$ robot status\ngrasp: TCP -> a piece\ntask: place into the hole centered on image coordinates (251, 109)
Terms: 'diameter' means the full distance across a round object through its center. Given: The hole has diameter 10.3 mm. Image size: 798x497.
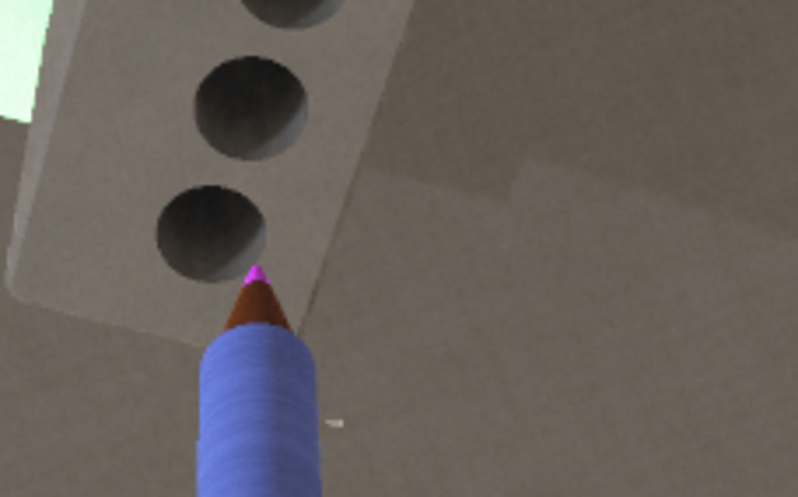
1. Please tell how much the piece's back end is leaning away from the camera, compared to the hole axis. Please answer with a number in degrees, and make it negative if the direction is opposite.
0
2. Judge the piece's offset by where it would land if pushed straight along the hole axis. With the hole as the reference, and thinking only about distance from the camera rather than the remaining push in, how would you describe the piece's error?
Further from the camera than the target
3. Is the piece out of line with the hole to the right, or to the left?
right
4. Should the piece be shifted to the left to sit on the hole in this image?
Yes
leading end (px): (256,269)
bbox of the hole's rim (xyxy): [193, 56, 308, 160]
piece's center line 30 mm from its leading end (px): (259,462)
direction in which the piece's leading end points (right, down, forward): [-0.01, -0.61, 0.79]
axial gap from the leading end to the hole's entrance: 7.8 mm
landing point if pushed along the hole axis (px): (257,226)
